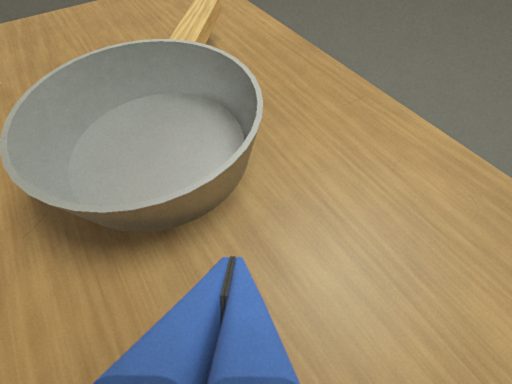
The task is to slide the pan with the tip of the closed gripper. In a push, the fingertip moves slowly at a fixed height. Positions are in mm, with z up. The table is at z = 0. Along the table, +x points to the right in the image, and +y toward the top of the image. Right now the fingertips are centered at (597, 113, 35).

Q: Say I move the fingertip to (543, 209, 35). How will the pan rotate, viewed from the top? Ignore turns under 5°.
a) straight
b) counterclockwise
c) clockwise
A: a
